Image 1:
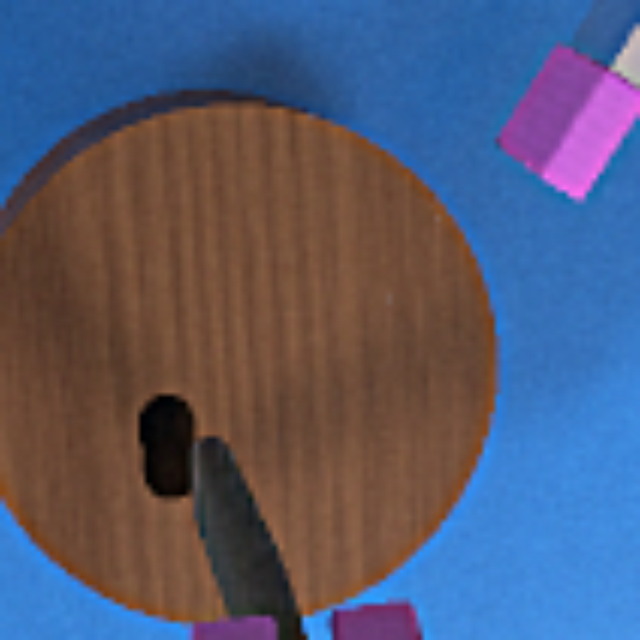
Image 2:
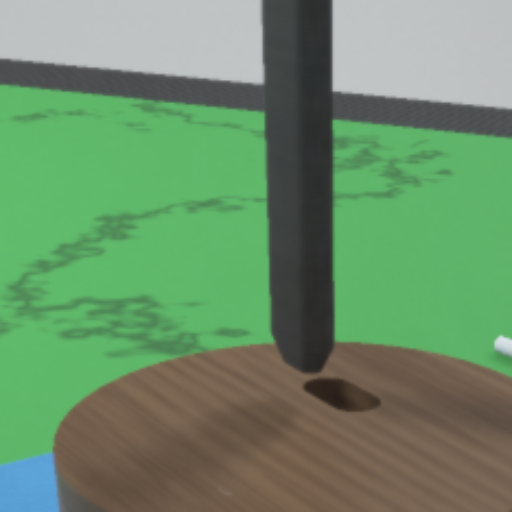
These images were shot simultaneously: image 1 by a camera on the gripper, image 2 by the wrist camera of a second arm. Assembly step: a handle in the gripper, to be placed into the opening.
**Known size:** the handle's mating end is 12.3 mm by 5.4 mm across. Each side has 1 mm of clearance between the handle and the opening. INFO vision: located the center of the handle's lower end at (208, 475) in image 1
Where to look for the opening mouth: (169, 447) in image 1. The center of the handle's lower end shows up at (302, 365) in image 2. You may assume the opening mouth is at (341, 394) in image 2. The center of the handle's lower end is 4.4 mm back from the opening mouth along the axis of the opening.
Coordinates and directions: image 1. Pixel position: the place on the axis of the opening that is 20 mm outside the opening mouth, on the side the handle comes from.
(182, 486)
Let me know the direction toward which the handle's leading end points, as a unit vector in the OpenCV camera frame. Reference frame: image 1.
[-0.18, -0.33, 0.93]
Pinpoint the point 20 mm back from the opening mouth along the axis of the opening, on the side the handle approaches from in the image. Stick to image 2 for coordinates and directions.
(340, 260)
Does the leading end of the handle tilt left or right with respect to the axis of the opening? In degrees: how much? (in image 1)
0 degrees
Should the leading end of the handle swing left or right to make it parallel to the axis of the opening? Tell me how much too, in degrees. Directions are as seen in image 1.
0 degrees
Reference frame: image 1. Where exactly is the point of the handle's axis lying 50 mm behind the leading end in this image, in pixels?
(257, 594)
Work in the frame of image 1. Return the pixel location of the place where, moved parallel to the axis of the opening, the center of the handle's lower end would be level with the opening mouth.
(205, 466)
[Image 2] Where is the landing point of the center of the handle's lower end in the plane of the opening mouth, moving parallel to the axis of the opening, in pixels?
(303, 394)
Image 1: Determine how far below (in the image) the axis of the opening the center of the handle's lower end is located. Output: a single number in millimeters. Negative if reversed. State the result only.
+2.8
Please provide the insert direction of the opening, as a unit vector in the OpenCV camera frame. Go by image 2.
[-0.03, 0.90, 0.44]
